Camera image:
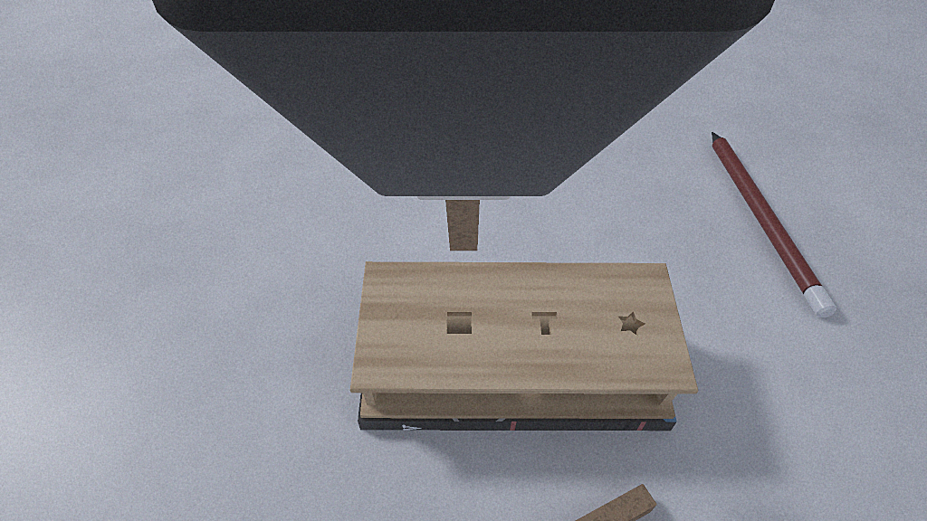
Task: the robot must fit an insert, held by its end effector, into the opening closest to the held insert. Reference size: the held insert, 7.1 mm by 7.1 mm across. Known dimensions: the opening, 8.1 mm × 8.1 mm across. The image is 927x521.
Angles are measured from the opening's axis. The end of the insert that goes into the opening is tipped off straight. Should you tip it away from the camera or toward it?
toward
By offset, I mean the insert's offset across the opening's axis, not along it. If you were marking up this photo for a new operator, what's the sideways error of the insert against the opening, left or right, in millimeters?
Right, 1 mm
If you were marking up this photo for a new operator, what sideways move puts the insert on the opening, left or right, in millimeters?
Left, 1 mm
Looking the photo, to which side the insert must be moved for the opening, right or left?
Left
